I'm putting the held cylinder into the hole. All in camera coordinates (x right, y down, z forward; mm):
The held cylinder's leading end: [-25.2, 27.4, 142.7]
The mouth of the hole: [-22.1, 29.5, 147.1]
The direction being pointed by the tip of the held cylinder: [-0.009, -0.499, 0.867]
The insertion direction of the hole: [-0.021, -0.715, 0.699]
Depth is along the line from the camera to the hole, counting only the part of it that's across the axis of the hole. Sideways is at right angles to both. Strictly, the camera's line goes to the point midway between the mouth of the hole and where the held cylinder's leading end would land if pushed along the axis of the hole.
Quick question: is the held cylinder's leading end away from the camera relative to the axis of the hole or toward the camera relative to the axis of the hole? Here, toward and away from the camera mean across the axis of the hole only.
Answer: Toward
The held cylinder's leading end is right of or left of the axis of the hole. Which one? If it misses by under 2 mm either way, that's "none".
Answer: Left
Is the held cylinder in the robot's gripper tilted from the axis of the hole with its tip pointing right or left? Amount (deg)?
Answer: 3 degrees right
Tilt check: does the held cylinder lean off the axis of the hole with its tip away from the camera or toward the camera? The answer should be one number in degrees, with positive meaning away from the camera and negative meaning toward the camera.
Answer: 15
